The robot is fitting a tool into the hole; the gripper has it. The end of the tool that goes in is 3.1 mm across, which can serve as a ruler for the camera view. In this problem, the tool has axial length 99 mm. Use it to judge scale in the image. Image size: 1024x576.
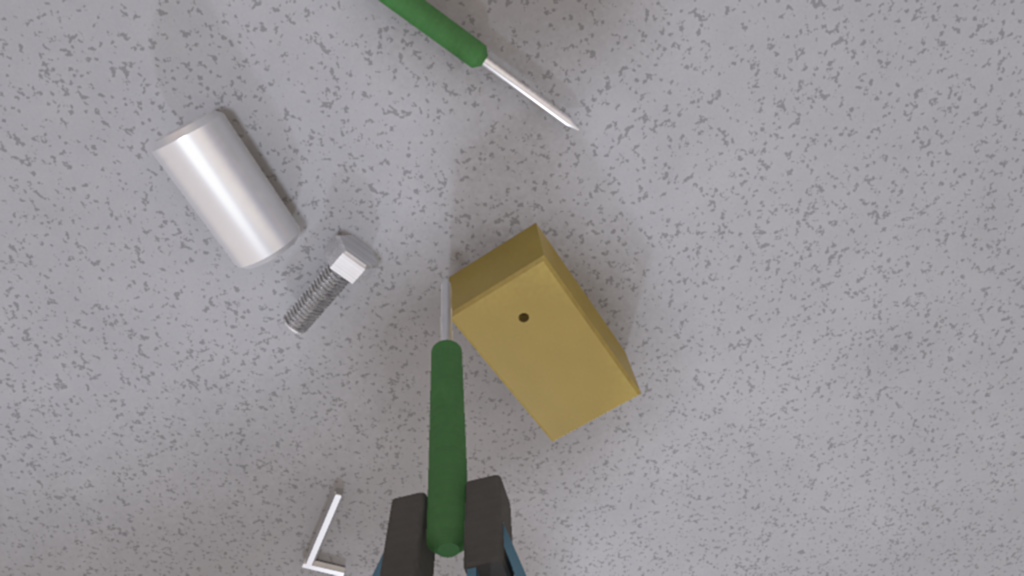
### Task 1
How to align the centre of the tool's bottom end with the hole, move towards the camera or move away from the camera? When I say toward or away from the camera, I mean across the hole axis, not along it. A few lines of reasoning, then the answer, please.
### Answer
Tip at (445, 278), hole at (523, 317)
Gap along the axis ≈ 3.6 mm
Pushed straight in, it lands at (446, 272)
Its miss has a component of 48.9 px towards the camera
Scale that way ≈ 2.75 px/mm
Offset = 48.9 / 2.75 = 17.8 mm
Final answer: away
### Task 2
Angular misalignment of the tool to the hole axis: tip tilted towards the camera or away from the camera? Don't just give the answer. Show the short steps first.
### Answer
If it were straight, the tool would be seen about 27° from end-on
It's seen about 29° from end-on
Its rear end leans 29 - 27 = 2° away from the camera, so its tip points towards the camera
Final answer: towards
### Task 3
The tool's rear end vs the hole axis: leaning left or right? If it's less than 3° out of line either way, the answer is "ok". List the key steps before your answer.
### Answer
Tip at (445, 278)
50 mm back along its center line: (446, 379)
If it were straight, that would be at (440, 371)
The difference has a component of 6.0 px right
At about 4.16 px/mm, that's 6.0 / 4.16 = 1.4 mm
Its rear end leans asin(1.4 / 50) = 2° that way, so its tip points left
Final answer: ok
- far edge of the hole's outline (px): (523, 322)
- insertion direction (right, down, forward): [-0.06, -0.46, 0.88]
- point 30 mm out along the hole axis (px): (531, 370)
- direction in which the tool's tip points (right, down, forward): [-0.09, -0.50, 0.86]
